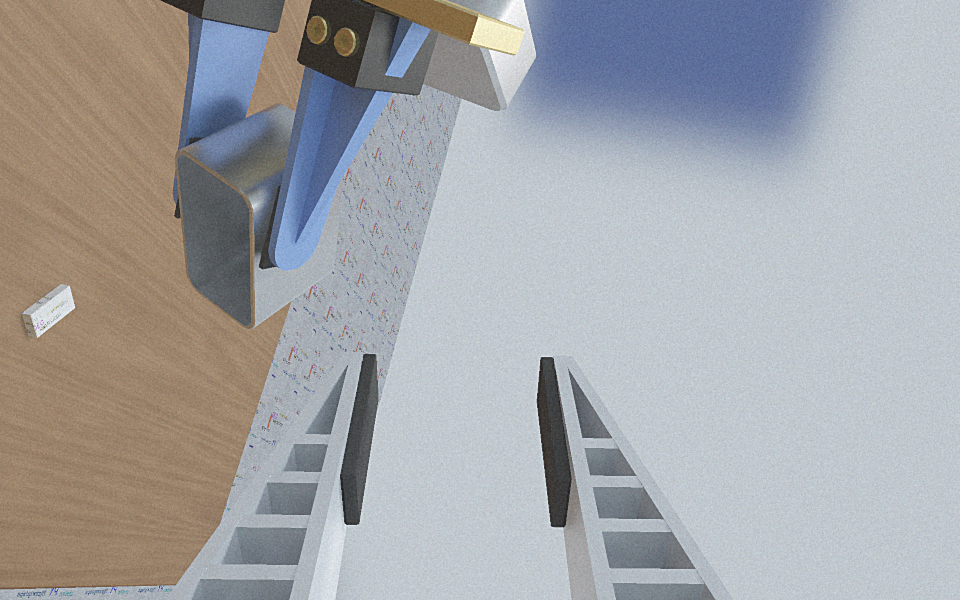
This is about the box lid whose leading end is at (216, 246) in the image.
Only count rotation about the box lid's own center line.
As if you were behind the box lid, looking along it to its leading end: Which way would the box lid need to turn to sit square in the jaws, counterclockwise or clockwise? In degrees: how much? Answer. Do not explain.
8 deg clockwise

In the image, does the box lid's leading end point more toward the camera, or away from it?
toward
